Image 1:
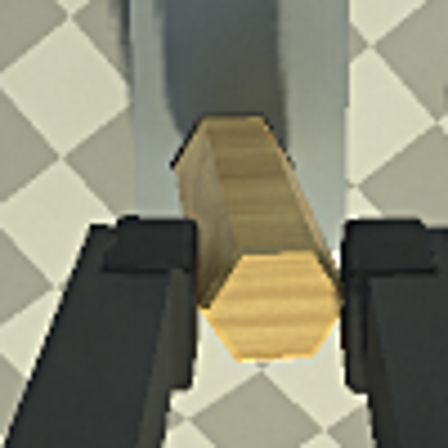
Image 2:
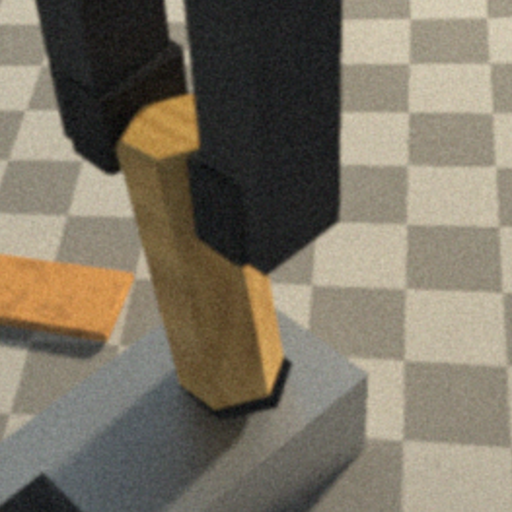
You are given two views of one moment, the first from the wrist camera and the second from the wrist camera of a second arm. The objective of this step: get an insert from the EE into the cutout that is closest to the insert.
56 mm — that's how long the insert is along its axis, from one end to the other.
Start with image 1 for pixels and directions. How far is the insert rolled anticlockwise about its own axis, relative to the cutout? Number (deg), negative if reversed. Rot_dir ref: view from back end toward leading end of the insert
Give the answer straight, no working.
0
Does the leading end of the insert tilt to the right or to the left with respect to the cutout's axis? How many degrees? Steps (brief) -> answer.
Leading end at (232,163)
50 mm back along its center line: (271,288)
If it were straight, that would be at (219,289)
The difference has a component of 51.5 px to the right
At about 7.73 px/mm, that's 51.5 / 7.73 = 6.7 mm
Its back end leans asin(6.7 / 50) = 8° that way, so its leading end points to the left
=> Left, 8 deg
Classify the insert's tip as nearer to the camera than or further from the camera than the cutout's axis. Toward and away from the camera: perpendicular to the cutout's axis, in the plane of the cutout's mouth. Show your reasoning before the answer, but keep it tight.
Image 1: leading end at (232,163), cutout at (232,165)
Image 2: leading end at (232,373), cutout at (236,375)
Let g be the gap along the axis, d the offset away from image 1's camera, and s the offset to the right in image 1
s ≈ -0.1 mm
In image 1 it looks -0.4 mm out along the axis: 0.34 g + 0.94 d = -0.4
In image 2 it looks 0.4 mm out along the axis: 0.62 g + 0.44 d + 0.65 s = 0.4
Solving: g = 1.4 mm, d = -0.9 mm
=> Nearer
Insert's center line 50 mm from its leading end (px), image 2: (183,154)
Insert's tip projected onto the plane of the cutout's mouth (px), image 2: (232,377)
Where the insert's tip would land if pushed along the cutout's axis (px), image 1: (232,160)
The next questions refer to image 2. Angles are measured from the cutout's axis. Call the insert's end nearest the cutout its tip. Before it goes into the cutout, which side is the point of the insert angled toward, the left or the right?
It's angled toward the right.
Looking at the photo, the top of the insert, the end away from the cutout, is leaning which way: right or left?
left
